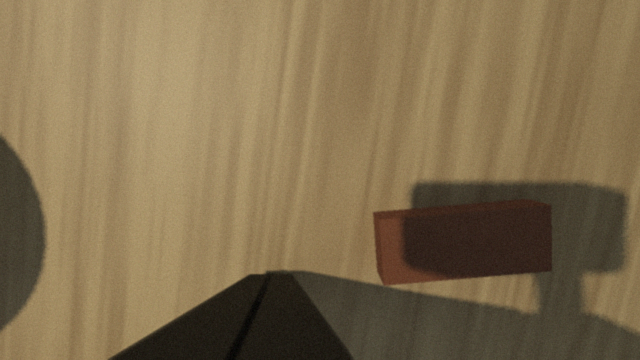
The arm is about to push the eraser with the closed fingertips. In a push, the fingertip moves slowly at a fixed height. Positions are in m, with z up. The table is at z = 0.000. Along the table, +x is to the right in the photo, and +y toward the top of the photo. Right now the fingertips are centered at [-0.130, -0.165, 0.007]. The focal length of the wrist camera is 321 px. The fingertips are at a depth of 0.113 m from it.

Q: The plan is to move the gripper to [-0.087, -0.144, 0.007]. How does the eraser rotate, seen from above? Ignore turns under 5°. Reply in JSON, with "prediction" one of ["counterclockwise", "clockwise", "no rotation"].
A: {"prediction": "clockwise"}
